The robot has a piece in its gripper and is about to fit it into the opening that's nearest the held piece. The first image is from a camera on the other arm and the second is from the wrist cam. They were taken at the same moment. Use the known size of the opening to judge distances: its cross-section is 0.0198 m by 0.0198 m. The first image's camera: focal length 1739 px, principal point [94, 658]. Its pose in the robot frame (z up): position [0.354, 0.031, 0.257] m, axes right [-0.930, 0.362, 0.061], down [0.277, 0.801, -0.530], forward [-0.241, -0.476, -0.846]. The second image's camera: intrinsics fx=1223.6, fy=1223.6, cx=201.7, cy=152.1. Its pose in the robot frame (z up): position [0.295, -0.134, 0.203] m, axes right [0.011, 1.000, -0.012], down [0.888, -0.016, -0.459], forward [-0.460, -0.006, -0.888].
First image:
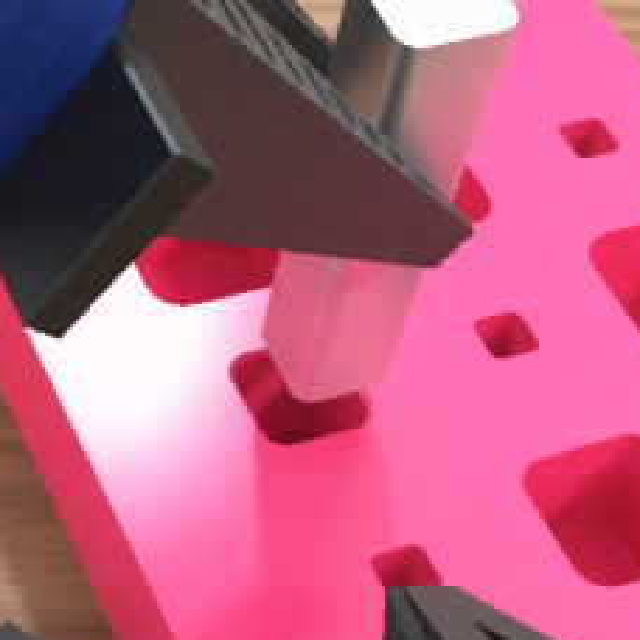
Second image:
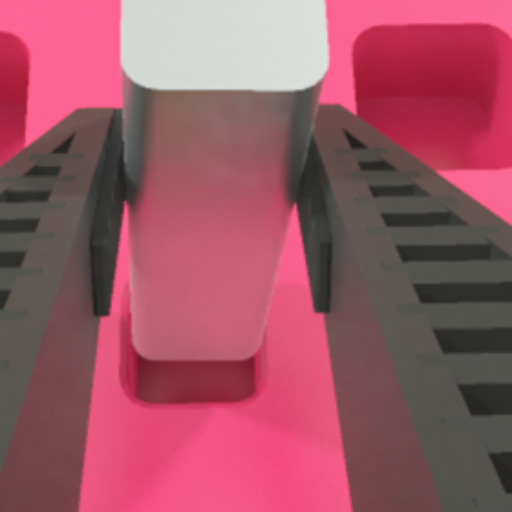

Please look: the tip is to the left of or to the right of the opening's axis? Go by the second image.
Right

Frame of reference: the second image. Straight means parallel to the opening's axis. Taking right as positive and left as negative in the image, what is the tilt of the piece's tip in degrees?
-3°

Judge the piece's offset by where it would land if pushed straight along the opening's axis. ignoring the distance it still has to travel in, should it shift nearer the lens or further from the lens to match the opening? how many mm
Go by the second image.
nearer the lens, 2 mm

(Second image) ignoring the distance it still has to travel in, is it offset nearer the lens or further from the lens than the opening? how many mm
further from the lens, 2 mm

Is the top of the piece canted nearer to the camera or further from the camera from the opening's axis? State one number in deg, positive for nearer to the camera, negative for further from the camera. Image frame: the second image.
0

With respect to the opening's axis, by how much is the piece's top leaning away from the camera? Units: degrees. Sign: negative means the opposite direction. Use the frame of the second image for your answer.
0
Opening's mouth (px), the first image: [301, 389]
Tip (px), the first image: [324, 352]
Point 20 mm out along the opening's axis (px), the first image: [321, 308]
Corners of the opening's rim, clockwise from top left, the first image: [226, 362], [328, 335], [377, 418], [273, 446]
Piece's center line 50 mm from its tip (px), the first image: [393, 128]
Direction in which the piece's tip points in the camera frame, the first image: [-0.08, 0.49, 0.87]
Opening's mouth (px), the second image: [193, 336]
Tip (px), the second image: [196, 298]
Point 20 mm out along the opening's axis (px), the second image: [190, 287]
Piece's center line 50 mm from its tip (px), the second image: [211, 130]
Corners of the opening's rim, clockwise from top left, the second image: [127, 275], [257, 273], [262, 400], [125, 402]
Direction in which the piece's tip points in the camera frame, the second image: [-0.04, 0.46, 0.88]
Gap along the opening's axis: 9 mm
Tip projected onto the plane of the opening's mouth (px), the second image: [197, 321]
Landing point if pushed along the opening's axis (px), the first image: [315, 389]

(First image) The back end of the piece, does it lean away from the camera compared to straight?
No

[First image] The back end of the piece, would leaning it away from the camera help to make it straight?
Yes
